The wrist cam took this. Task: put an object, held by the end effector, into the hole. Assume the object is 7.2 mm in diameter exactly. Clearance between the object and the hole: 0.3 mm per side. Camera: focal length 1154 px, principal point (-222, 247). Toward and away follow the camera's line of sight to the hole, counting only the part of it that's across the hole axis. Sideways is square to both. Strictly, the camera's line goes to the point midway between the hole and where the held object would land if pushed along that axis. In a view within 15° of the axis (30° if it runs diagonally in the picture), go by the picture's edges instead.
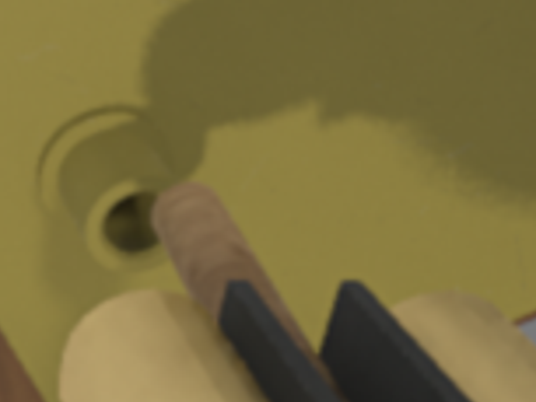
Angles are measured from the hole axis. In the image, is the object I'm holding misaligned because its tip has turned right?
Yes

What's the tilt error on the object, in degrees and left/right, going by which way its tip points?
4° right

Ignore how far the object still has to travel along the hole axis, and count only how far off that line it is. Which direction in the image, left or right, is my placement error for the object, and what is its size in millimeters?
Right, 4.8 mm

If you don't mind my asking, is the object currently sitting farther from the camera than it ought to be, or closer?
closer

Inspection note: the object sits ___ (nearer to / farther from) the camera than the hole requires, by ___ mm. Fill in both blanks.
Nearer to, 2.3 mm

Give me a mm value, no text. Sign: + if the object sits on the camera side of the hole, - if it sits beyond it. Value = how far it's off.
2.3
